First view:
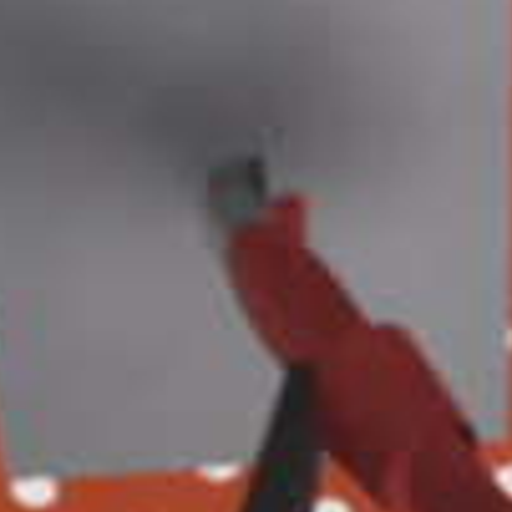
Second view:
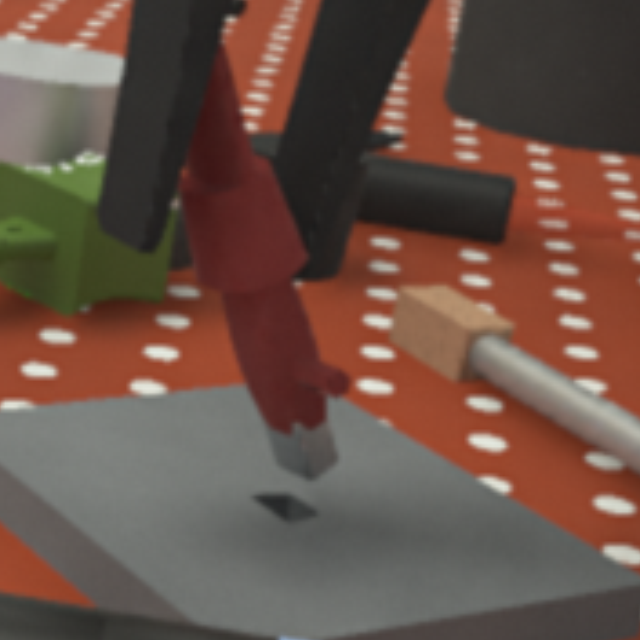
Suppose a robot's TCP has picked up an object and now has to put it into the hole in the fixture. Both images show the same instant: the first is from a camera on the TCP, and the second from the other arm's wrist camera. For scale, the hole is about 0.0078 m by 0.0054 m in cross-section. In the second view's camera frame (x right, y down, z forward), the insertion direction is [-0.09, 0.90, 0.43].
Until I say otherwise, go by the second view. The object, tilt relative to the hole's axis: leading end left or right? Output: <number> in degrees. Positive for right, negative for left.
23

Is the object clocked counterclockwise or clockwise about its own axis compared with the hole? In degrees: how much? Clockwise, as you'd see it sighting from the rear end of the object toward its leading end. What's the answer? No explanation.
0°

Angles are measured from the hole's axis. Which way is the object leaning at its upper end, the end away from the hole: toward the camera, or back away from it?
Toward the camera
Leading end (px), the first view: (223, 215)
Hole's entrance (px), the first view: (238, 191)
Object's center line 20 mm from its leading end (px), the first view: (326, 345)
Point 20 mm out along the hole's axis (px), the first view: (246, 310)
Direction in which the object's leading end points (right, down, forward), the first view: [-0.54, -0.48, 0.69]
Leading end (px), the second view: (310, 464)
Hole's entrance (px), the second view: (287, 506)
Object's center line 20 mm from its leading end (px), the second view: (264, 311)
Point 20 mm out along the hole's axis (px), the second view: (316, 343)
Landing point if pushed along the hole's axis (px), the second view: (301, 507)
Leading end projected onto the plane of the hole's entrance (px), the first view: (222, 185)
